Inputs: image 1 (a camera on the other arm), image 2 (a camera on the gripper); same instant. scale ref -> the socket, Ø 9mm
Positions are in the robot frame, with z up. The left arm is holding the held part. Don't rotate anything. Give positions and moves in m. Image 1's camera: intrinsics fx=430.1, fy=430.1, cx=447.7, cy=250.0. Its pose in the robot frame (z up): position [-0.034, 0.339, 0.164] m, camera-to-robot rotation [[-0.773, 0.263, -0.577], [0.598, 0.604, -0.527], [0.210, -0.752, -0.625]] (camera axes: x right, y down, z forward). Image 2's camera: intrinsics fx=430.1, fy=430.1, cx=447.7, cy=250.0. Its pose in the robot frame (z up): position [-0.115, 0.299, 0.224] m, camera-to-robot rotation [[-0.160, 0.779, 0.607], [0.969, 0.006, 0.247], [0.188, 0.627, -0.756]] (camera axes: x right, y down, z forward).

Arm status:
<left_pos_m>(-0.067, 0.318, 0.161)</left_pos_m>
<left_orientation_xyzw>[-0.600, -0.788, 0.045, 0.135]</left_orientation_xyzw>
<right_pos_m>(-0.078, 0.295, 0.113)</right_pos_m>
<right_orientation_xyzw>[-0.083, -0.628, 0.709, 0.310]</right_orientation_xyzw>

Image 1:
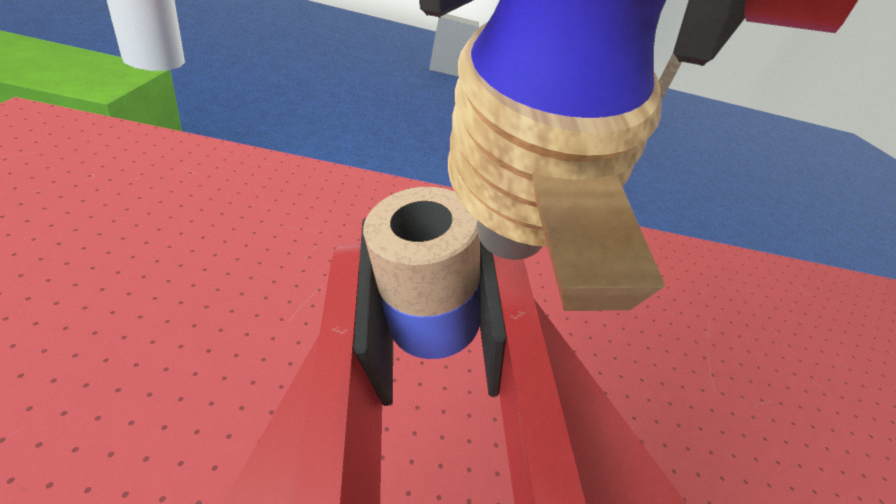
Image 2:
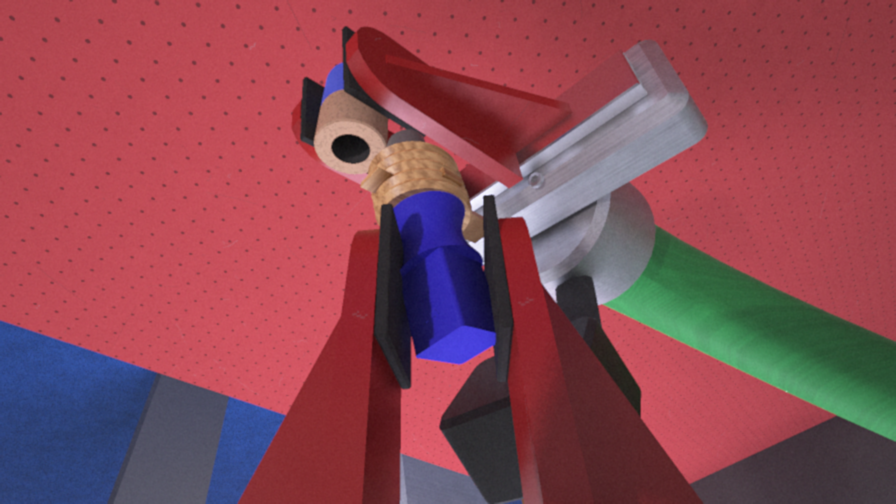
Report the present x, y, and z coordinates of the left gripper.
(-0.067, 0.318, 0.161)
